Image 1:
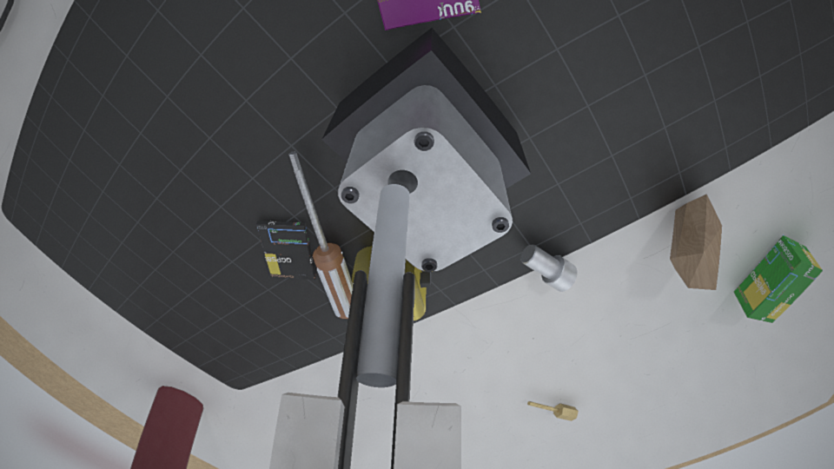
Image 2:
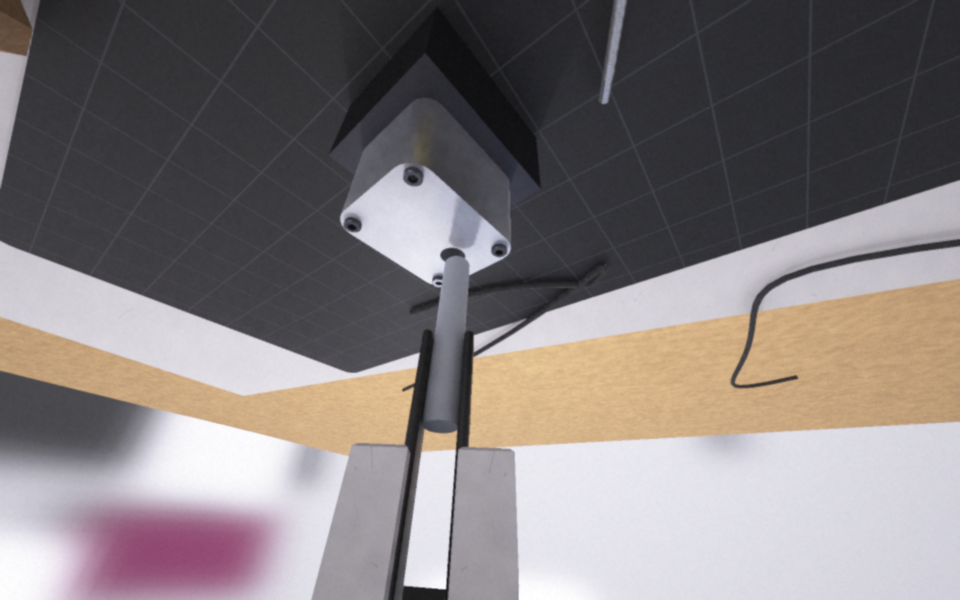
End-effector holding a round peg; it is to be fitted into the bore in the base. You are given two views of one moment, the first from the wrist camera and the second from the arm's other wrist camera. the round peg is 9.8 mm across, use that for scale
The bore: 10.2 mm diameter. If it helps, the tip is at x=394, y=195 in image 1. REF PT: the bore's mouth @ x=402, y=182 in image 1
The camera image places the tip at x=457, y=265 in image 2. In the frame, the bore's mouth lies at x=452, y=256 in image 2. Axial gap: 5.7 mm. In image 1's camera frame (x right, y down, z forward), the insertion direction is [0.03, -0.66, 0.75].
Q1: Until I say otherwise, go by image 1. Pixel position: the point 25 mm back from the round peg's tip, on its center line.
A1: x=388, y=255

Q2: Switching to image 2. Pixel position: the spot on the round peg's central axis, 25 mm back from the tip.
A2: x=451, y=315

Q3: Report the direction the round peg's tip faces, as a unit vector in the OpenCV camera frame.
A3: [0.03, -0.76, 0.65]

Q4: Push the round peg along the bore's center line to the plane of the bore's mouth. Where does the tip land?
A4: x=458, y=254

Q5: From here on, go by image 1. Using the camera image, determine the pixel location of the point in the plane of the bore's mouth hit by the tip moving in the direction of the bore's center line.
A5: x=396, y=185

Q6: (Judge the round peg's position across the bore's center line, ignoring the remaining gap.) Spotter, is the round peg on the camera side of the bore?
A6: No

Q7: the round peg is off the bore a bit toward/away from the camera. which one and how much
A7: away, 1 mm

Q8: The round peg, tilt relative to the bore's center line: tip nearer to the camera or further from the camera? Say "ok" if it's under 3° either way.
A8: nearer

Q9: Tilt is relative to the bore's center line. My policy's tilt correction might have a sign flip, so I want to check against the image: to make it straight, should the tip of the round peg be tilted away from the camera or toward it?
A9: The tip should be tilted away from the camera.
